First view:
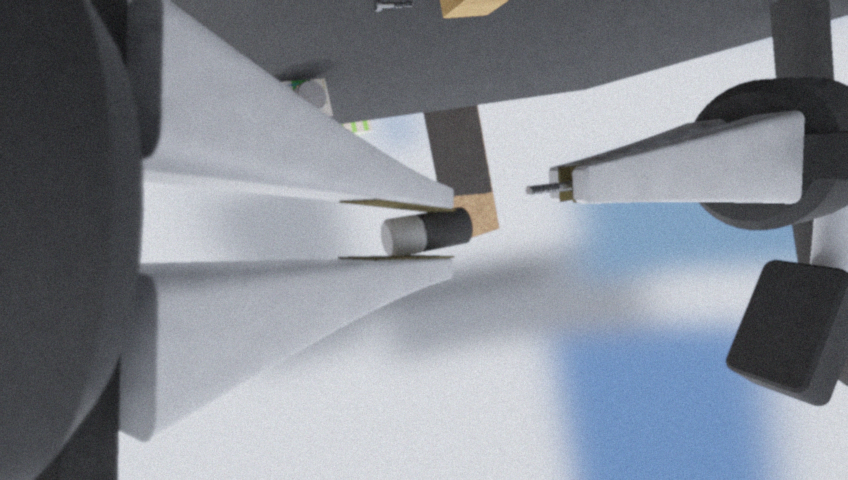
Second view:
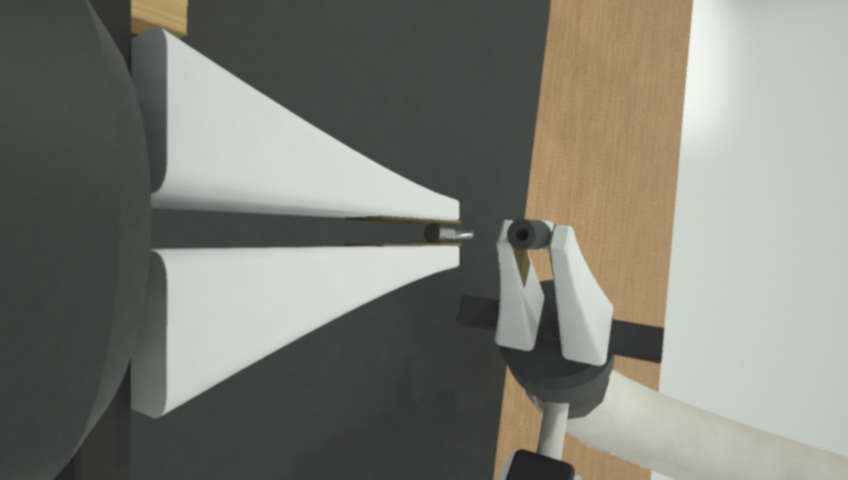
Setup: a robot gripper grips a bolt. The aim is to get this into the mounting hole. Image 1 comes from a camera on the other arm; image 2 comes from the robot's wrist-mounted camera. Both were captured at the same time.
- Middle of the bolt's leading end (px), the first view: (528, 190)
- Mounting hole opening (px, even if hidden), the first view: (463, 225)
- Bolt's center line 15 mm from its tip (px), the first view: (566, 185)
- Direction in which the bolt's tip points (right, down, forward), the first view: [-0.90, 0.14, -0.41]
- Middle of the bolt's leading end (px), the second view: (468, 234)
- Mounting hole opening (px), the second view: (520, 234)
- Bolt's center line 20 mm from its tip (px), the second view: (434, 233)
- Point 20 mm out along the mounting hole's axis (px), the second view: (494, 233)
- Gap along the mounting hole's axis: 23 mm
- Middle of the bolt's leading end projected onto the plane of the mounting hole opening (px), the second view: (502, 235)
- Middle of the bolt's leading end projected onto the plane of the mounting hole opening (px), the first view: (462, 201)
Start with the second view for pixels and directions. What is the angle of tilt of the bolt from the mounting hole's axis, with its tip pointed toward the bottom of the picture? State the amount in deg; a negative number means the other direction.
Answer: 0
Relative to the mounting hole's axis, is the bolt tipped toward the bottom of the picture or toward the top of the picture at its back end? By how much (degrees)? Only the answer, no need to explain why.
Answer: 0 degrees
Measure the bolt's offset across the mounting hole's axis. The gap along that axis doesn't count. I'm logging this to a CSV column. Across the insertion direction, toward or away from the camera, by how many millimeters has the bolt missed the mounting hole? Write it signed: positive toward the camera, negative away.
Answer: -7
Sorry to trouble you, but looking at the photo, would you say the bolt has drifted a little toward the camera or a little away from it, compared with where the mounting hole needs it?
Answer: away
